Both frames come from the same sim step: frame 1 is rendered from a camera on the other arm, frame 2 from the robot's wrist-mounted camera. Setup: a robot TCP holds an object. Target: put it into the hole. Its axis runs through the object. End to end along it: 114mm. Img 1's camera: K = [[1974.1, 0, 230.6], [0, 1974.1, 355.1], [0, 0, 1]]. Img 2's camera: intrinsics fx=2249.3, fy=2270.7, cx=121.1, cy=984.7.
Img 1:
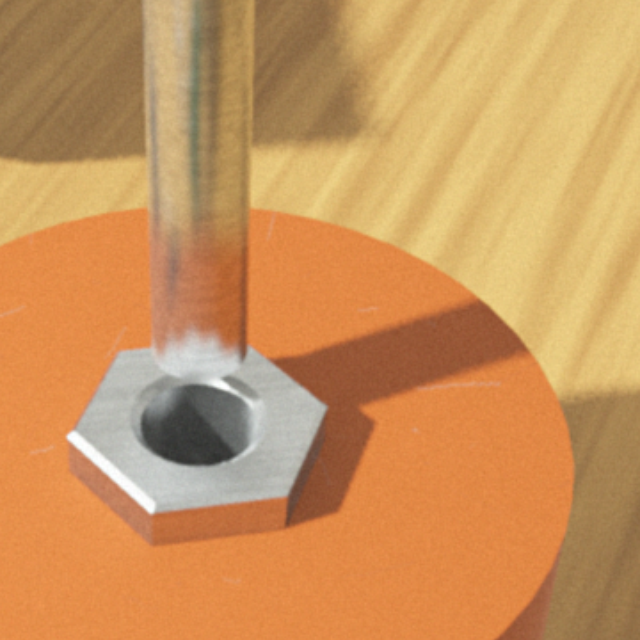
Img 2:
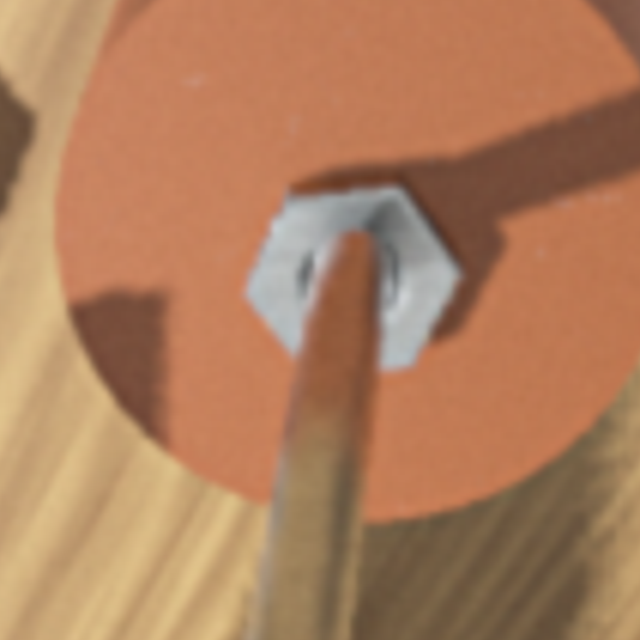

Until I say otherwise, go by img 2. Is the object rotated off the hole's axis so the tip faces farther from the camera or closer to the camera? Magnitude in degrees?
0 degrees

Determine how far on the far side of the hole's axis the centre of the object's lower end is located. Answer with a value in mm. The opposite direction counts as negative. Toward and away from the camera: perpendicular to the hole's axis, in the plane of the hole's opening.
-3.4

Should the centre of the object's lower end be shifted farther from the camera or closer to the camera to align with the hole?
farther

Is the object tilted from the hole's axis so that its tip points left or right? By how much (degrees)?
right, 1 degree

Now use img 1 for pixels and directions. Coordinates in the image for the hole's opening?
(198, 417)

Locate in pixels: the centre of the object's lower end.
(199, 347)

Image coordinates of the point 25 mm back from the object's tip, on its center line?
(198, 50)

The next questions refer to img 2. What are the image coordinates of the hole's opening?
(351, 288)

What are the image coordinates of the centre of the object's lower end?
(353, 269)

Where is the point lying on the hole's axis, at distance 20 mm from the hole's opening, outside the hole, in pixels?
(338, 401)

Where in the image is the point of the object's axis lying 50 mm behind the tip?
(302, 599)

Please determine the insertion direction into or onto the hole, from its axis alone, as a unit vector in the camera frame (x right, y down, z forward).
[0.13, -0.67, 0.73]

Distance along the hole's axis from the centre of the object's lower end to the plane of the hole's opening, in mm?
3.6 mm

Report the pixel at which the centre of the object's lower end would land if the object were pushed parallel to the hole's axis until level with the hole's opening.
(355, 250)

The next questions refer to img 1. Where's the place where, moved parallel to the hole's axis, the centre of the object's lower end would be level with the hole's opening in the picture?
(199, 384)
